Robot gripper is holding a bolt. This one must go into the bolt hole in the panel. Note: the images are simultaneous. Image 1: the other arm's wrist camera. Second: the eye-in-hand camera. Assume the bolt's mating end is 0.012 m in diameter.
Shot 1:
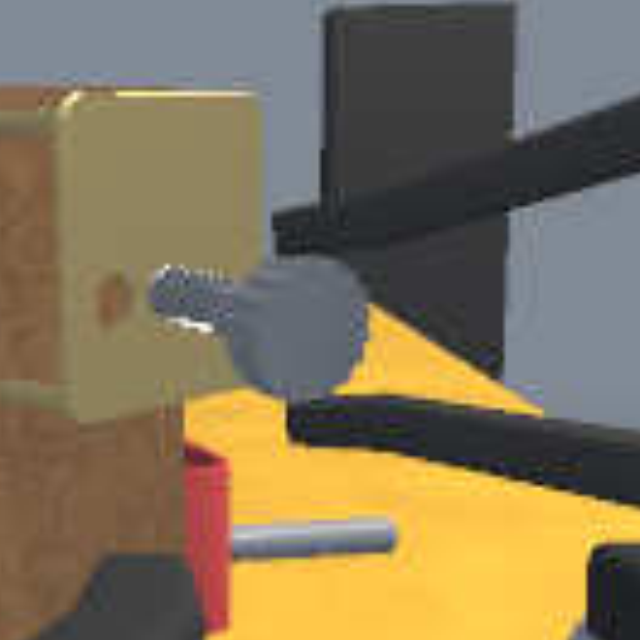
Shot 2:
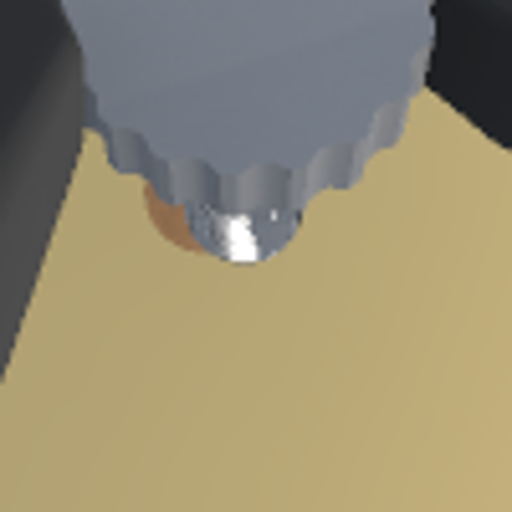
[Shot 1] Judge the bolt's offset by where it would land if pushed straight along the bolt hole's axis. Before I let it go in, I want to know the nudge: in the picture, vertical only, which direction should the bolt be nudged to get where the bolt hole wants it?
Down
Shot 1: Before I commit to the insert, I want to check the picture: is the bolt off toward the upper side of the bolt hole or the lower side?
It's off toward the upper side in the picture.
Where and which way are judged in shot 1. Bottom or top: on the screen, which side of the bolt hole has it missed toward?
top
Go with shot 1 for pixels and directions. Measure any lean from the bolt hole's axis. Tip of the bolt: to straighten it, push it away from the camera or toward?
Toward
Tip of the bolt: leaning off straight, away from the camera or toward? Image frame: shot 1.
Away
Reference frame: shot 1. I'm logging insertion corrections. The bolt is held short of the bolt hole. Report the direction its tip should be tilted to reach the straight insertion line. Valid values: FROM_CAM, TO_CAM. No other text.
TO_CAM
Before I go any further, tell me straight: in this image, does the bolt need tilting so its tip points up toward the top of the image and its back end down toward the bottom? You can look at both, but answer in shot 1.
No
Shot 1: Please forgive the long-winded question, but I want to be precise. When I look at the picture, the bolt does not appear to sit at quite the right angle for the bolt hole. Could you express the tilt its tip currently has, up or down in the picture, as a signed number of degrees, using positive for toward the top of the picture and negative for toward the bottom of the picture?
+7.3°
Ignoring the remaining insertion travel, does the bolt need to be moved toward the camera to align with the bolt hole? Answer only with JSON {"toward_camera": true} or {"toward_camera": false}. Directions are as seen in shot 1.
{"toward_camera": true}
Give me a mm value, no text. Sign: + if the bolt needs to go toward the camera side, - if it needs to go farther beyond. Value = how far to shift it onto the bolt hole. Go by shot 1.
2.2
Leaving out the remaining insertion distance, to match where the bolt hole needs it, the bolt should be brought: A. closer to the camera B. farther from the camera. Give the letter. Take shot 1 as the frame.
A
